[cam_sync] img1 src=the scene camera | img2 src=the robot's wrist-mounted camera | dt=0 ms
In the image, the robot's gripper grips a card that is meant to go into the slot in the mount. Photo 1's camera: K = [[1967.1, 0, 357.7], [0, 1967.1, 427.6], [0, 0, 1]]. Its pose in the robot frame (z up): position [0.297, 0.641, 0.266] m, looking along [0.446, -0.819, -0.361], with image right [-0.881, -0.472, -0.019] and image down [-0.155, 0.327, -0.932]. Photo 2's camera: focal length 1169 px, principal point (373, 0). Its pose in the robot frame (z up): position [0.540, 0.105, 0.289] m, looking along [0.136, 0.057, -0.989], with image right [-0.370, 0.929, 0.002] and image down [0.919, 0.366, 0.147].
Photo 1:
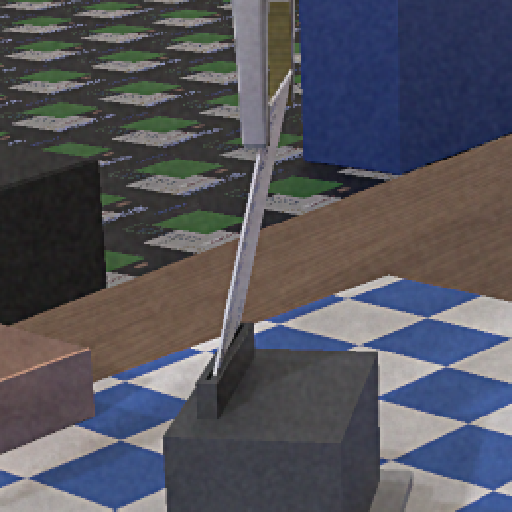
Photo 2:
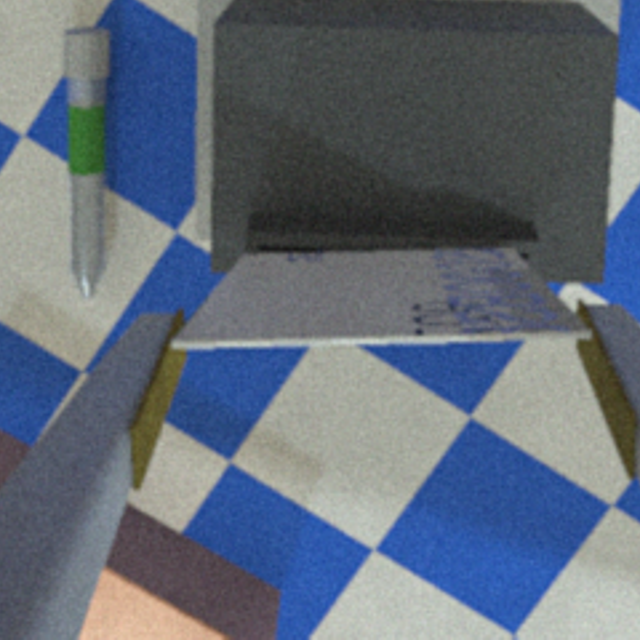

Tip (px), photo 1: (227, 347)
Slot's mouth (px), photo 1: (225, 350)
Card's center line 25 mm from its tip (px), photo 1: (242, 274)
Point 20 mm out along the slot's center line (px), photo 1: (223, 290)
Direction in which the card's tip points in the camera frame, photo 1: [-0.21, 0.90, 0.38]
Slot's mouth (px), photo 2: (392, 252)
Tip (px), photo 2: (378, 253)
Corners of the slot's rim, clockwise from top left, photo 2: (262, 245), (523, 253), (522, 260), (262, 252)
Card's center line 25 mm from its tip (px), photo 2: (378, 271)
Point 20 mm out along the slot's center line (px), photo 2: (394, 292)
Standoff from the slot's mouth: 0 mm
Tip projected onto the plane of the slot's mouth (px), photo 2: (378, 252)
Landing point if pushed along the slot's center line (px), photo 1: (227, 347)

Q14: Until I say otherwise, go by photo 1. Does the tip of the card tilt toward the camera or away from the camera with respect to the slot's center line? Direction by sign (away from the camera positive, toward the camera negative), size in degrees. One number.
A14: 2

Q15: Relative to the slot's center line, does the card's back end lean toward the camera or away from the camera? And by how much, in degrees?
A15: Toward, 2°

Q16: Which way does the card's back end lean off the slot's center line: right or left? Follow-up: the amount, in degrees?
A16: Right, 13°

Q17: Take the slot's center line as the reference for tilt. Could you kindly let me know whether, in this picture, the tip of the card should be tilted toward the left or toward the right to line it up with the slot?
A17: The tip should be tilted toward the right.

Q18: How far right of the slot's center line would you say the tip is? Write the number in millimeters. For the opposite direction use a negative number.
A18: 1

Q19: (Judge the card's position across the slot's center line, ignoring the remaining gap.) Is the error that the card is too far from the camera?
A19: Yes

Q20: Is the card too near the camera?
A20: No

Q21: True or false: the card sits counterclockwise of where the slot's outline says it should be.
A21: True.

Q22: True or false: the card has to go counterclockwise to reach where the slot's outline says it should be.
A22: False.
